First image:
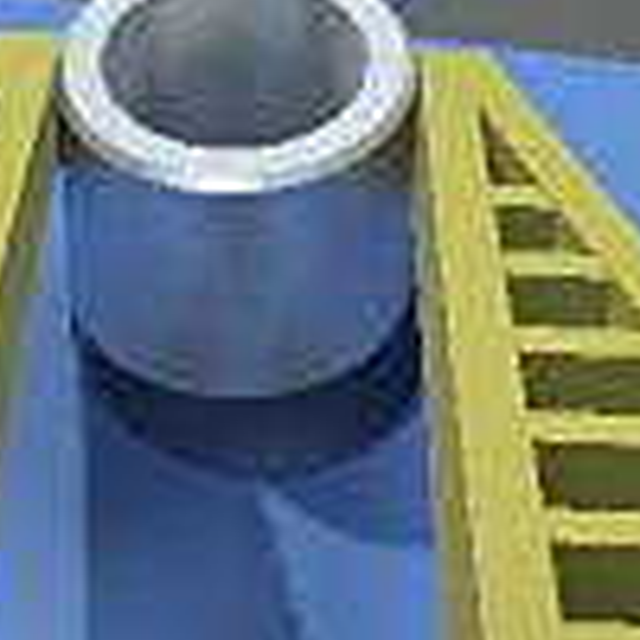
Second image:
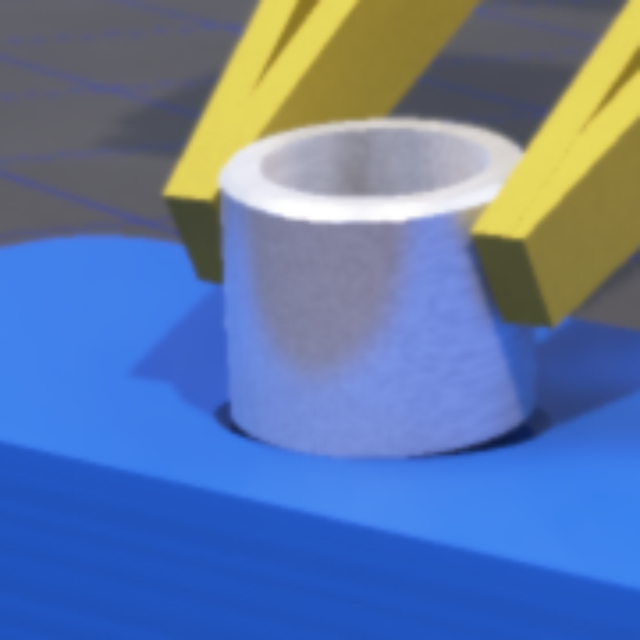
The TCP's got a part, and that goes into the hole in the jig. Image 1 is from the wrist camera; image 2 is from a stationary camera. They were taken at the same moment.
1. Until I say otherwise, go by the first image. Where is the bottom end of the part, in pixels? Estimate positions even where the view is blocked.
[239, 271]

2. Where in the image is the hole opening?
[262, 317]

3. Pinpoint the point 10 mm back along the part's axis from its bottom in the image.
[236, 134]

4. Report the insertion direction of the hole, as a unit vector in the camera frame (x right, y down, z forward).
[-0.01, 0.65, 0.76]

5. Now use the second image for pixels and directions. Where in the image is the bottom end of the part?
[383, 402]

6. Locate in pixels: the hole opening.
[382, 417]

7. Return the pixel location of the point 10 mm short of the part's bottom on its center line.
[377, 246]

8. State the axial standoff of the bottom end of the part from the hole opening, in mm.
1.5

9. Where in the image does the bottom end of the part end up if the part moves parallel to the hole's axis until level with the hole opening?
[382, 426]

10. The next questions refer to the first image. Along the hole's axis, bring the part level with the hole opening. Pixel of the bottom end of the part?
[239, 287]

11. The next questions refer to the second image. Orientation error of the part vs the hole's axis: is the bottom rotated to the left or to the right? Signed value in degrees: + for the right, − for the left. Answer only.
3

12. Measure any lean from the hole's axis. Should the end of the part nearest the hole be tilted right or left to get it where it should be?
left

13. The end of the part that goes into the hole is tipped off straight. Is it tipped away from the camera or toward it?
away

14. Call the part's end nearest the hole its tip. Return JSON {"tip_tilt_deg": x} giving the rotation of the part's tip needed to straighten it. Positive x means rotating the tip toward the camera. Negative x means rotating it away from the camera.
{"tip_tilt_deg": 7}

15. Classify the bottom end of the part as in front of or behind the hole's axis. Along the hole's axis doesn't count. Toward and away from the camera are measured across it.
in front

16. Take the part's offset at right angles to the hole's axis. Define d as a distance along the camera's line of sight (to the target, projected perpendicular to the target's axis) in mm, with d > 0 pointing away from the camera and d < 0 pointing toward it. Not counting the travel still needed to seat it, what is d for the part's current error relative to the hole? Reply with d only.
-2.4
